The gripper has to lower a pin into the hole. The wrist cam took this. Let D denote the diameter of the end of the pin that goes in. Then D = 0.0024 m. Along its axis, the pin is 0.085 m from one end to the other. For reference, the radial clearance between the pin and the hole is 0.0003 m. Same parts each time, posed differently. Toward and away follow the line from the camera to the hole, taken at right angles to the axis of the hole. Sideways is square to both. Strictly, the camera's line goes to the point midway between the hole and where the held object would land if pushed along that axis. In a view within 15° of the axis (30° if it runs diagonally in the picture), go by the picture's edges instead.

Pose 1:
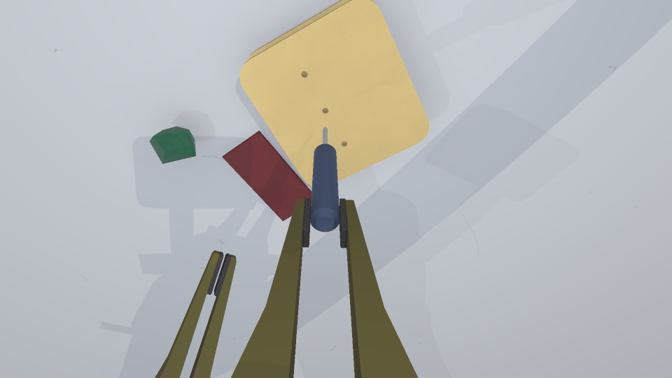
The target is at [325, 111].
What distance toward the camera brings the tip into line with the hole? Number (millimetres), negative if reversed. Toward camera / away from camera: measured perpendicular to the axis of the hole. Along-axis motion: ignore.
0.0
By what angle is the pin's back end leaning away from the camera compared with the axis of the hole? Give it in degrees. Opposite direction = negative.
0
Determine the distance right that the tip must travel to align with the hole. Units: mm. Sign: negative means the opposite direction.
0.0
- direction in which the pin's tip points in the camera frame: [-0.02, -0.51, 0.86]

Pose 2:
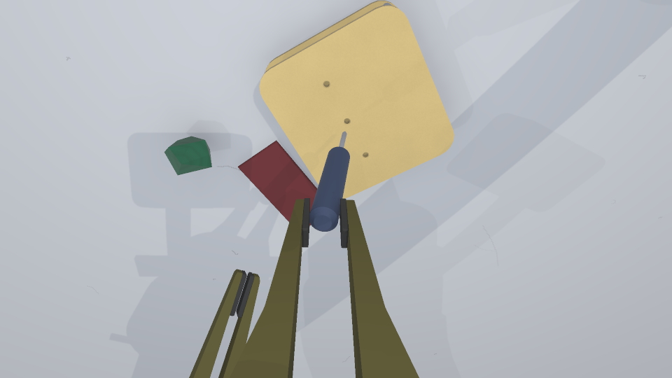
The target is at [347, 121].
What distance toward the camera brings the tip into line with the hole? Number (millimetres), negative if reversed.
-0.2
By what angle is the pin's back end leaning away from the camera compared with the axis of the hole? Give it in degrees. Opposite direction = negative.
-3
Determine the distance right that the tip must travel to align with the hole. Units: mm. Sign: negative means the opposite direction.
1.7
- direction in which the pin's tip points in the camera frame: [0.11, -0.48, 0.87]

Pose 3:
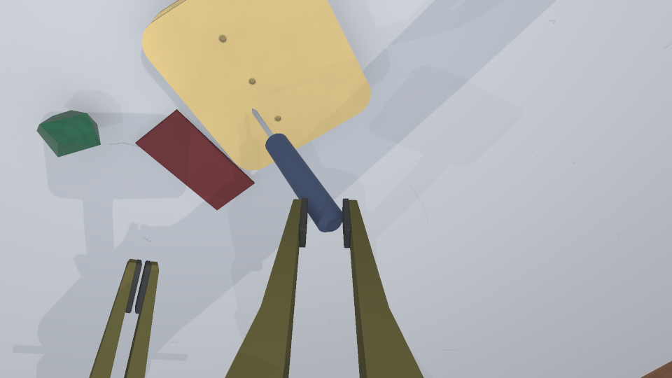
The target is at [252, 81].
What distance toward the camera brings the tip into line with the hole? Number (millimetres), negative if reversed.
9.2
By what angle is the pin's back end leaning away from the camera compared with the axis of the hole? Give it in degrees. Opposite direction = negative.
6
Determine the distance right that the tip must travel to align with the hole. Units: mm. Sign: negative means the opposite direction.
0.6
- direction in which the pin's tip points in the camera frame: [-0.46, -0.60, 0.66]

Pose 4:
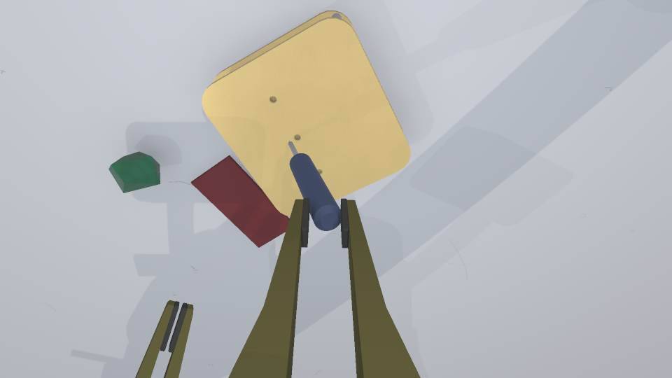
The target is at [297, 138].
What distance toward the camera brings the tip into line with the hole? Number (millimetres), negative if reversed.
1.9
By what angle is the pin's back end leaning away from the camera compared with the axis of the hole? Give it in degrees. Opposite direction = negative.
-8
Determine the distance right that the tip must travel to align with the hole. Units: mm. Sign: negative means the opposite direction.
3.8
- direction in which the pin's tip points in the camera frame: [-0.26, -0.42, 0.87]

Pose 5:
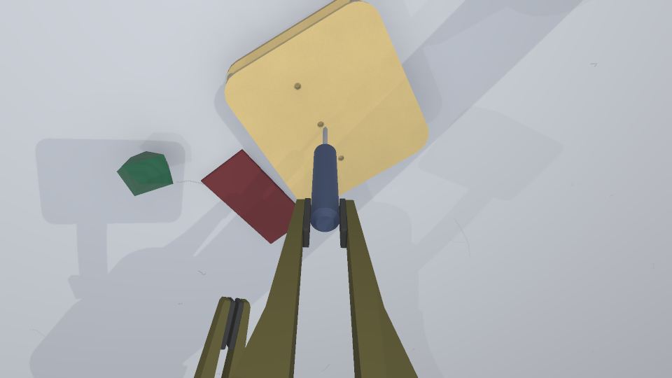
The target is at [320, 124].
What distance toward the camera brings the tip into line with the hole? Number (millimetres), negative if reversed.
1.2
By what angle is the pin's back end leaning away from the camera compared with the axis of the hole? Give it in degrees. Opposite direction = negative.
-4
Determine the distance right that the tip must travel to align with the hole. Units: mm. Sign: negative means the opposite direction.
-1.7
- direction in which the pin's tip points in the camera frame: [-0.02, -0.51, 0.86]

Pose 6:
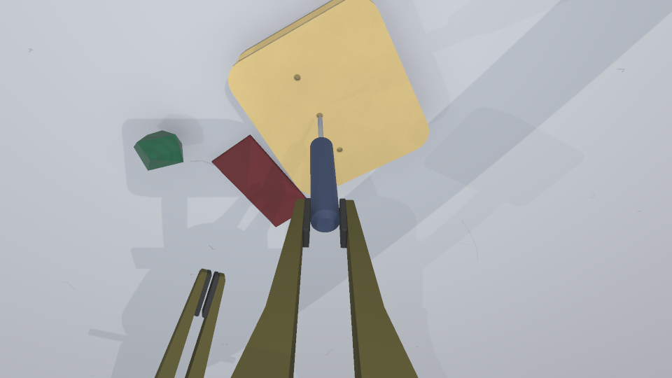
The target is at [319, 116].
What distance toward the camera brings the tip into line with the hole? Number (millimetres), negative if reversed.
-4.2
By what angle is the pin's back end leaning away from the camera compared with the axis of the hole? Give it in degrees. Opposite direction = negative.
3
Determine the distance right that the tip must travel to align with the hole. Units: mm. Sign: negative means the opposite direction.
-0.1
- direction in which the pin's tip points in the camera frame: [-0.06, -0.58, 0.81]

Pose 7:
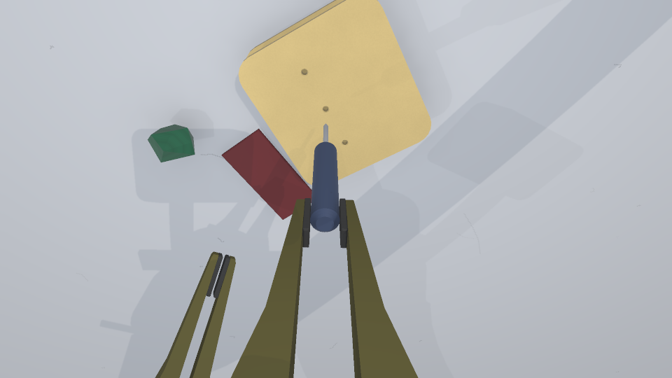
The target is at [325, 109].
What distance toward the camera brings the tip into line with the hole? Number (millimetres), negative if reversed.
0.0
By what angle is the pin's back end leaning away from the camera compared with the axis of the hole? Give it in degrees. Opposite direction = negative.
1
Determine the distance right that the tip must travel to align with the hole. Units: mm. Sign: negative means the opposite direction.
-0.1
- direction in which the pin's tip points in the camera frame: [-0.02, -0.53, 0.85]

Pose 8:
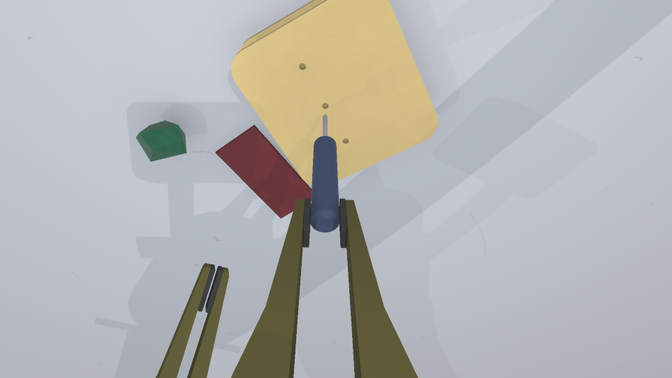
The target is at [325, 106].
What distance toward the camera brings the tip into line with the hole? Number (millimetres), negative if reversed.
1.0
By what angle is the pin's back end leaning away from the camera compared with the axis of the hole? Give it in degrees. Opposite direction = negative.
2
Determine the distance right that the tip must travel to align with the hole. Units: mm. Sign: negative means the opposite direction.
0.1
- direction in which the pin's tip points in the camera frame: [-0.02, -0.59, 0.81]
